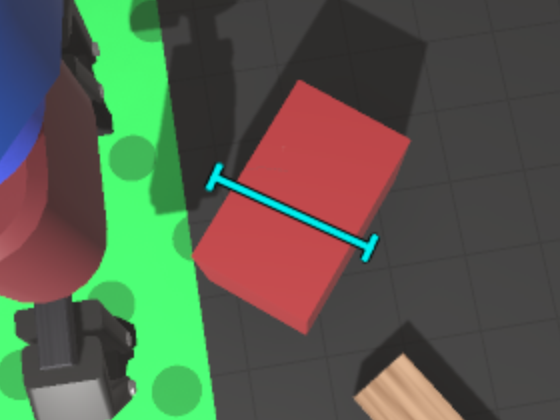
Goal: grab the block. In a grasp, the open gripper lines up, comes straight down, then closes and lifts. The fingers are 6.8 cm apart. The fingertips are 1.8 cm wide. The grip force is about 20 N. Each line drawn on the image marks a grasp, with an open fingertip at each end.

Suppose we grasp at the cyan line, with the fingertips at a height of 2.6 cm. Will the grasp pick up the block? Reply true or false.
true
